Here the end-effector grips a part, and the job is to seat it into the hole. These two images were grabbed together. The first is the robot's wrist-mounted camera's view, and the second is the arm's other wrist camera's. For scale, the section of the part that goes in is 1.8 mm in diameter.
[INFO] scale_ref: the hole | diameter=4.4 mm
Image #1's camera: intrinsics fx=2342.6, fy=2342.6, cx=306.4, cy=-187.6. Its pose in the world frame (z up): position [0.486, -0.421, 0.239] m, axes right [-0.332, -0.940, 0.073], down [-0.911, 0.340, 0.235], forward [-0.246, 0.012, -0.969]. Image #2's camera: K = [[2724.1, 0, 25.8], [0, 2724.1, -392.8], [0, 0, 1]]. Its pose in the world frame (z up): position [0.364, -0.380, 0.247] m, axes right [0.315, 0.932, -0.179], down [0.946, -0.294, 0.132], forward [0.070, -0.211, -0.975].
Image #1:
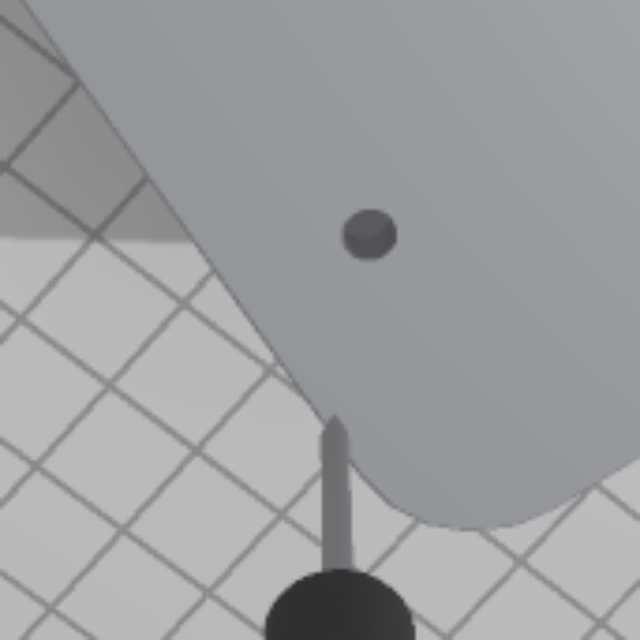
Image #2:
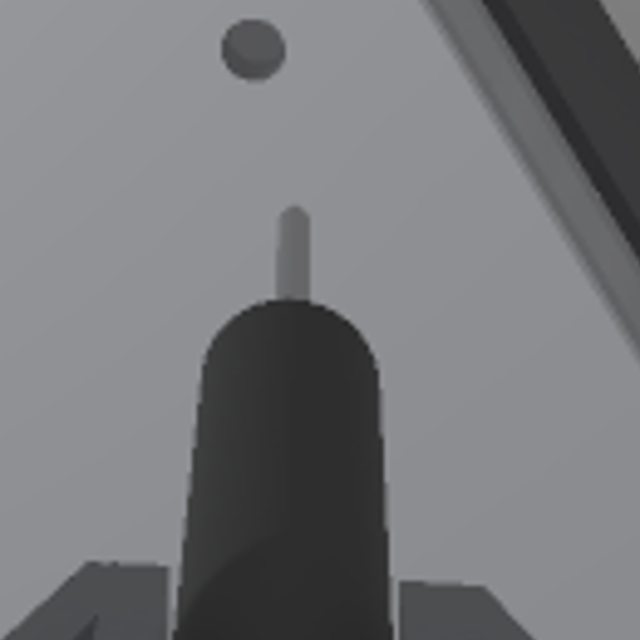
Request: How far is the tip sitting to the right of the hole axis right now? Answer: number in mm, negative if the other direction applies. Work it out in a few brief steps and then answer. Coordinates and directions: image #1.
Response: Tip at (334, 415), hole at (369, 235)
Gap along the axis ≈ 28.9 mm
Pushed straight in, it lands at (303, 235)
Its miss has a component of 65.2 px to the left
Scale that way ≈ 12.86 px/mm
Offset = 65.2 / 12.86 = 5.1 mm
So: -5.1
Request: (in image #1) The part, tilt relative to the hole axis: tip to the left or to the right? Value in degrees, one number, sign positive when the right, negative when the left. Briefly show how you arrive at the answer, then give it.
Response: Tip at (334, 415)
20 mm back along its center line: (338, 588)
If it were straight, that would be at (363, 584)
The difference has a component of 25.6 px to the left
At about 17.42 px/mm, that's 25.6 / 17.42 = 1.5 mm
Its rear end leans asin(1.5 / 20) = 4° that way, so its tip points to the right
So: 4
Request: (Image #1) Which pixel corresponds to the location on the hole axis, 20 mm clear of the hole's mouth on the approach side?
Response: (397, 352)
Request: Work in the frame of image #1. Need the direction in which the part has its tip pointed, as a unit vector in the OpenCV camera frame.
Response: [0.00, -0.25, 0.97]
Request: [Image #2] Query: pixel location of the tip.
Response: (295, 206)
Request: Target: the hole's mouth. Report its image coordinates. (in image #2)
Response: (253, 50)
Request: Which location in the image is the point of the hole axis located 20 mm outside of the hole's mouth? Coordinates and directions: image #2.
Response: (220, 147)
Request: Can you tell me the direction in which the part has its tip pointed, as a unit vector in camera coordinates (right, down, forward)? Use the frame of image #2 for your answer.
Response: [0.11, -0.12, 0.99]
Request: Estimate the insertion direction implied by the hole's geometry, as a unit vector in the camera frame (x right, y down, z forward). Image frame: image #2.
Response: [0.18, -0.13, 0.97]
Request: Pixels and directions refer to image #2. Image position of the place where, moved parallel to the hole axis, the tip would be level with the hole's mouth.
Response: (331, 56)
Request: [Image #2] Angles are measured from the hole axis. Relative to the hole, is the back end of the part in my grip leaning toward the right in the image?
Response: Yes
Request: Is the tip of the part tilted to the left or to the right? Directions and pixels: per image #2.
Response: The tip is tilted to the left.
